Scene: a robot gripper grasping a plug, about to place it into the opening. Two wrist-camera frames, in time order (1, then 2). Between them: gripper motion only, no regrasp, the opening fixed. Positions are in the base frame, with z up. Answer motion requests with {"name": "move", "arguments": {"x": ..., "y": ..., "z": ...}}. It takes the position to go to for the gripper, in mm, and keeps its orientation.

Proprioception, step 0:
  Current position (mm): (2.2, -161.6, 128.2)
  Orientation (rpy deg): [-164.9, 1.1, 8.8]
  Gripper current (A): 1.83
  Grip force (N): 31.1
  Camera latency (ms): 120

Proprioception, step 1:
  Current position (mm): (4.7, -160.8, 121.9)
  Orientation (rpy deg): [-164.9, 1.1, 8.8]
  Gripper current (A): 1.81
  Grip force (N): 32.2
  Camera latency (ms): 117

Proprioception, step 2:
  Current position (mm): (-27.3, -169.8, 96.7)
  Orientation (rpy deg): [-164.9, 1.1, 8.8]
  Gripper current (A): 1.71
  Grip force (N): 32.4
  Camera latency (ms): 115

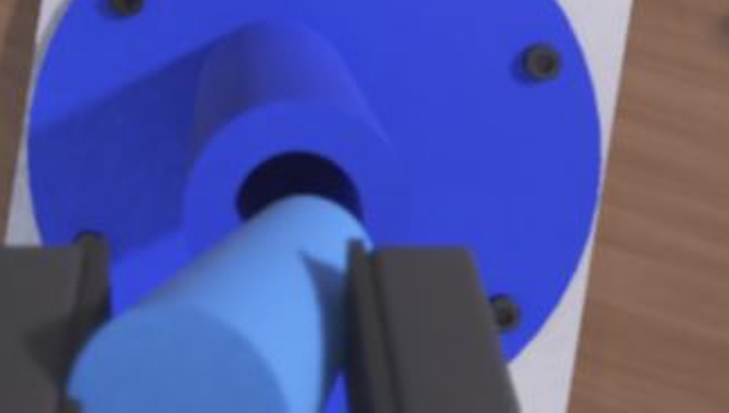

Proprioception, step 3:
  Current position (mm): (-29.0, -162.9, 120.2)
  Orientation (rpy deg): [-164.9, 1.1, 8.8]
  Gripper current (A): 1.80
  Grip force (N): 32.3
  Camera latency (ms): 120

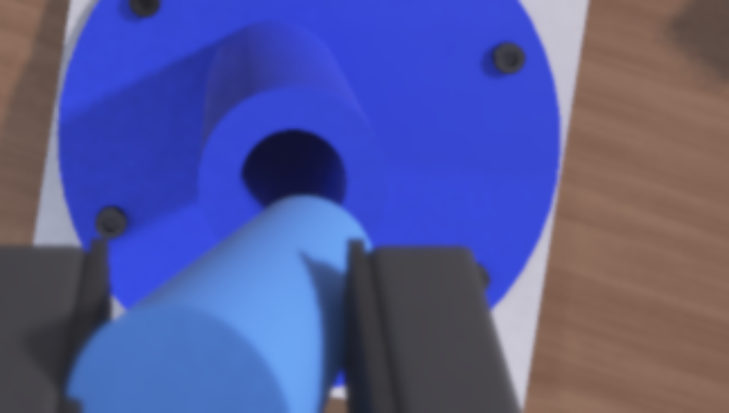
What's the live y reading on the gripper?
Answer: -162.9 mm
